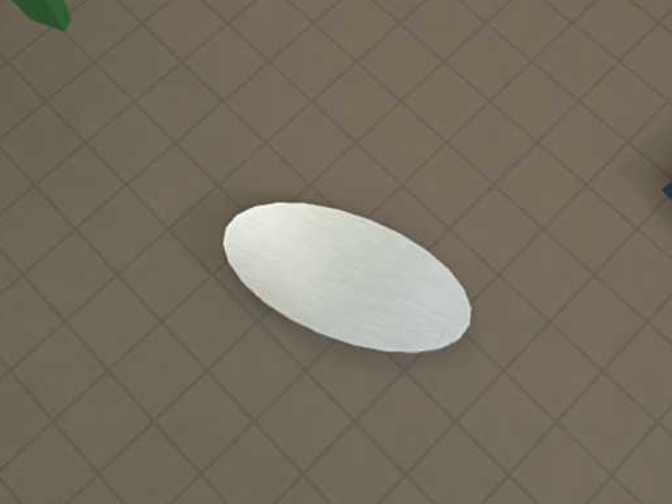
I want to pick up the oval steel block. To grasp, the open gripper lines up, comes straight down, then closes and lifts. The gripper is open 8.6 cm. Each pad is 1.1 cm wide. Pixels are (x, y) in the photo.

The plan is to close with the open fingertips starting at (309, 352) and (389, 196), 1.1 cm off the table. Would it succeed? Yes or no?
Yes
